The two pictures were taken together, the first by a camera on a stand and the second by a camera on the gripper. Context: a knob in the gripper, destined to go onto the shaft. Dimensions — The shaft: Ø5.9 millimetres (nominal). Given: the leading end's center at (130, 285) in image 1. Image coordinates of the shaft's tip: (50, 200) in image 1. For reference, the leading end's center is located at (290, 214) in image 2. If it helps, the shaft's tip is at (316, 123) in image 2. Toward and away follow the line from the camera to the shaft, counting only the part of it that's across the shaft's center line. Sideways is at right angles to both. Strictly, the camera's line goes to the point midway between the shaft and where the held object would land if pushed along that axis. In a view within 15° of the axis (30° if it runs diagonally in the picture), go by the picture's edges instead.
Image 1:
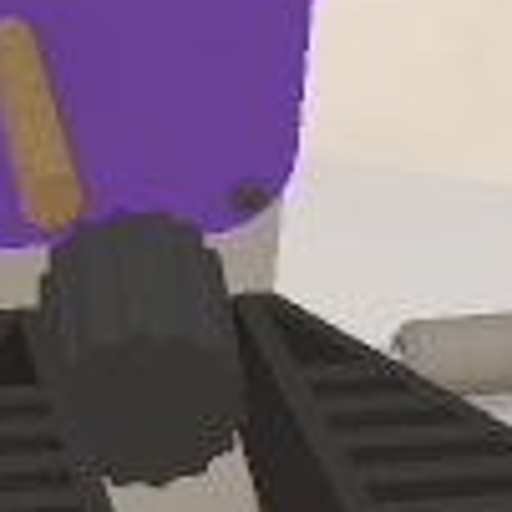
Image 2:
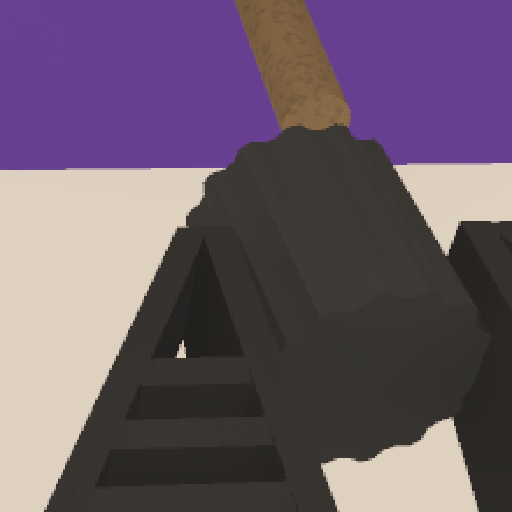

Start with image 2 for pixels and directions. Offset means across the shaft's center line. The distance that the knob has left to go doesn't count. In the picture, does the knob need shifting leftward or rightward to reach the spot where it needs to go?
It needs shifting rightward.

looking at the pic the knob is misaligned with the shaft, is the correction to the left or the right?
to the right

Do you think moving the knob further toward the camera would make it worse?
Yes

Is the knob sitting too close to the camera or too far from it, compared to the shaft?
Too close

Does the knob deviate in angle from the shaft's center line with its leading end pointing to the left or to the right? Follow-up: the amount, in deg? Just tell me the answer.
left, 5°

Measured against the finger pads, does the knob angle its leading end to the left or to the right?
left

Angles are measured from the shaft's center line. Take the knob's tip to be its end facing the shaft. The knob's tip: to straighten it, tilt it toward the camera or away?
Away, by 2°.

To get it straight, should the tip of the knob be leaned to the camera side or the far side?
Lean it 2° to the far side.
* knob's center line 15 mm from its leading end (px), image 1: (145, 384)
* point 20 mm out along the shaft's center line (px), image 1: (84, 322)
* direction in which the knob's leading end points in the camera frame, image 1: [-0.04, -0.59, 0.81]
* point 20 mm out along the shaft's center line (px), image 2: (376, 277)
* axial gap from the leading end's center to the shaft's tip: 1.34 cm
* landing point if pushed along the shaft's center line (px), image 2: (256, 114)
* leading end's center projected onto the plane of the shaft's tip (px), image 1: (106, 206)
